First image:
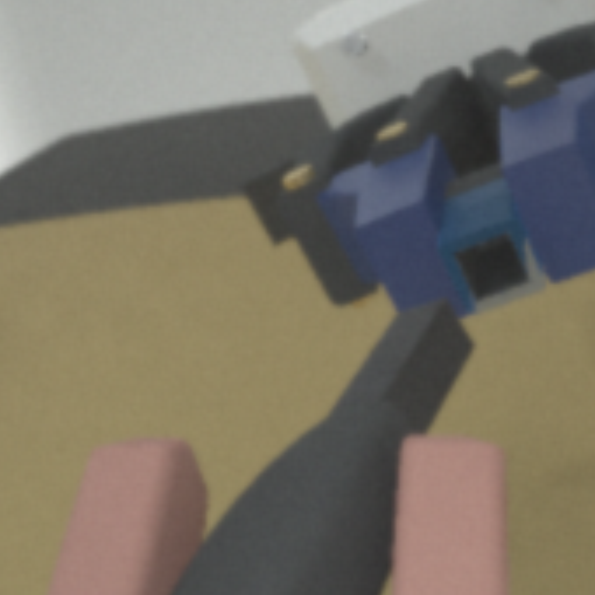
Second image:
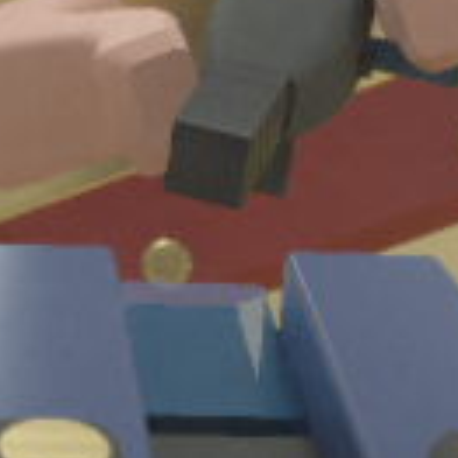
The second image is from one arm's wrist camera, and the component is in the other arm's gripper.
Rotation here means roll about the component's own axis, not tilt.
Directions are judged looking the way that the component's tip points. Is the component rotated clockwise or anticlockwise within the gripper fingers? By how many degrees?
30° anticlockwise
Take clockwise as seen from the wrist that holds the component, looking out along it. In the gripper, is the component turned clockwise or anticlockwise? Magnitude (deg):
30° anticlockwise
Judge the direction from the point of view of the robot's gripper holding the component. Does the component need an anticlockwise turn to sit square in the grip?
no
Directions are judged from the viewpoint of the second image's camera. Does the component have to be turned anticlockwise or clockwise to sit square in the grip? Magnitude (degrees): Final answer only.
30° anticlockwise
